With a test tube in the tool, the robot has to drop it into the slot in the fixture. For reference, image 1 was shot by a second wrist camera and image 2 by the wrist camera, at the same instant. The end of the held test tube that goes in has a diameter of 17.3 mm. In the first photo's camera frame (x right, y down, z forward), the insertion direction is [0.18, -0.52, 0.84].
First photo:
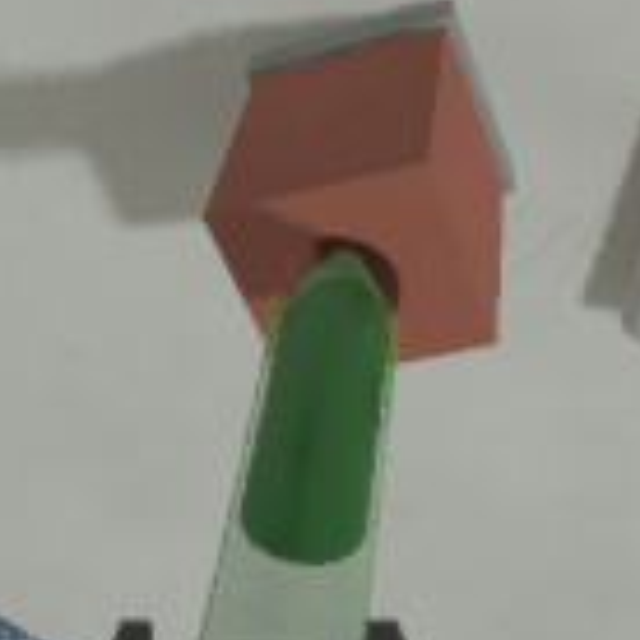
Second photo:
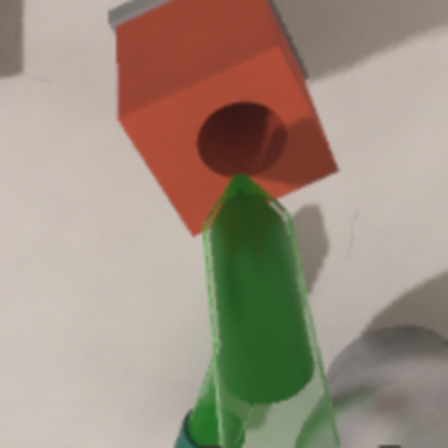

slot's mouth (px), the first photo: (339, 287)
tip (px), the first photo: (345, 262)
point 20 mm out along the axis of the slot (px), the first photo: (320, 374)
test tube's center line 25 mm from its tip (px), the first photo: (327, 374)
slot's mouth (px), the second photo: (242, 141)
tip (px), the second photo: (240, 182)
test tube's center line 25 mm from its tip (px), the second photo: (252, 262)
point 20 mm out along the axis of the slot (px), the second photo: (255, 197)
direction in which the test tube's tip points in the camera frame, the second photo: [-0.15, -0.52, 0.84]
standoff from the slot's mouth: 4 mm
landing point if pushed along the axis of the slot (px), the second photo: (238, 171)
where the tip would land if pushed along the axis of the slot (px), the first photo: (348, 247)
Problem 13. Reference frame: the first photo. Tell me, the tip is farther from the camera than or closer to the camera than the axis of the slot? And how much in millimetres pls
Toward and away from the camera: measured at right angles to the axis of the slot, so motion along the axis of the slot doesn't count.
8 mm closer
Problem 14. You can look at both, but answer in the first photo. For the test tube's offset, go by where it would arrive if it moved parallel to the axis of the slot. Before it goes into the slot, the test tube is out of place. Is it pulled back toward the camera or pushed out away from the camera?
Pulled back
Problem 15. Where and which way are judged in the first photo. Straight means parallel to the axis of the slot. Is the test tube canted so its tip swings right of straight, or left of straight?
Left
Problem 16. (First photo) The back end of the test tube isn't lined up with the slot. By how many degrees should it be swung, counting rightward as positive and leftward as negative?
-2°
